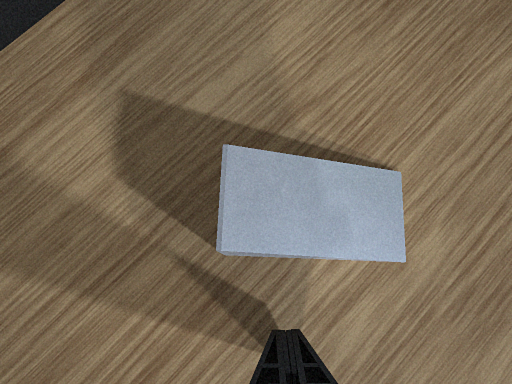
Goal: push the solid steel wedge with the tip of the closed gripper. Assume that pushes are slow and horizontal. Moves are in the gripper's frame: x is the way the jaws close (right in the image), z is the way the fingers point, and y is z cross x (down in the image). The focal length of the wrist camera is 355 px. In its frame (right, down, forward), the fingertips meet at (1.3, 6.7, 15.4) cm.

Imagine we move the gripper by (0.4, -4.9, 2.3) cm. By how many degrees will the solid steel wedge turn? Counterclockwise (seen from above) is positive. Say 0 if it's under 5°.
0
